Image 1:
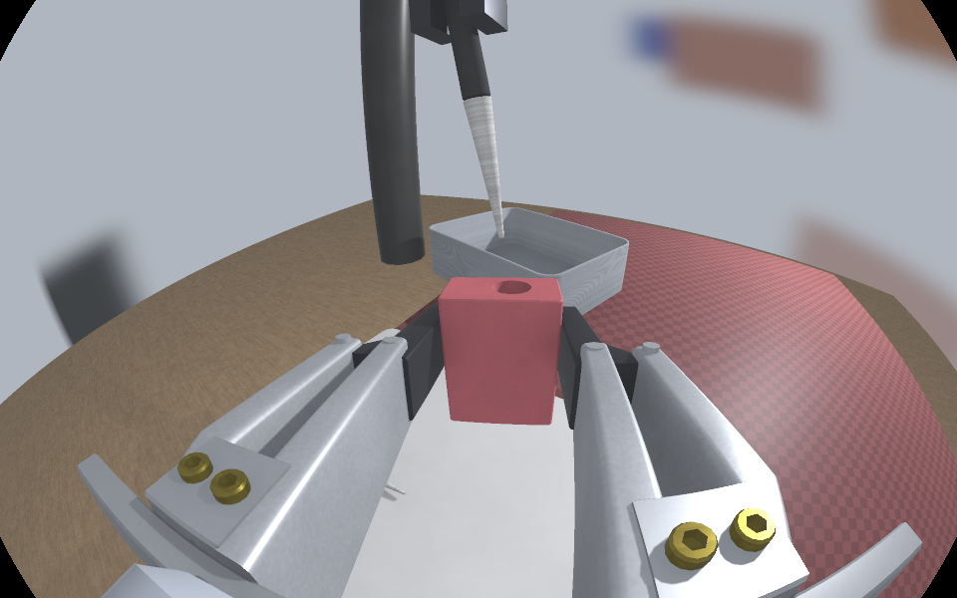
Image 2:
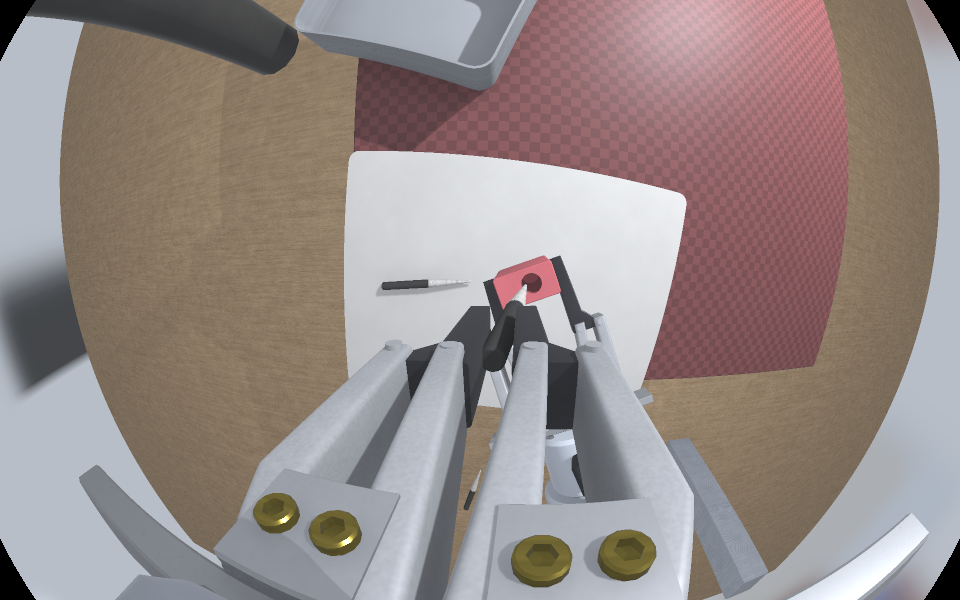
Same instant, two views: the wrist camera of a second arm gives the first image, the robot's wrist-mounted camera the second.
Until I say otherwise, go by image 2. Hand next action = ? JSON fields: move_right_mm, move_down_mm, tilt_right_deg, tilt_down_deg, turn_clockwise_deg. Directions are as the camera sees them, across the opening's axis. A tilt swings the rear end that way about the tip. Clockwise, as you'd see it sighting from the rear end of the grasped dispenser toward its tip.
{"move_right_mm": 4.2, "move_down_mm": 1.0, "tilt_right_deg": 6, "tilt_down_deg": -5, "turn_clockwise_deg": 0}
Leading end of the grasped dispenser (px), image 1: [501, 237]
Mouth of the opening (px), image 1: [511, 286]
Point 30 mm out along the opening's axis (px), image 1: [511, 201]
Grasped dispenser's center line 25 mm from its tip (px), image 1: [489, 165]
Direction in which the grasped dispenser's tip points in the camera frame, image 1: [0.17, 0.90, 0.39]
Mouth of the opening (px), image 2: [531, 283]
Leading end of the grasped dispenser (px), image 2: [525, 285]
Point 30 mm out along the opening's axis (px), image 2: [533, 291]
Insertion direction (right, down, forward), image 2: [0.12, -0.20, 0.97]
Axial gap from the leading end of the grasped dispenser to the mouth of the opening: 17.4 mm
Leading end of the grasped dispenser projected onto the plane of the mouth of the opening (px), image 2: [525, 281]
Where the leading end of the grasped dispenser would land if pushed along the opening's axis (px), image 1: [502, 284]
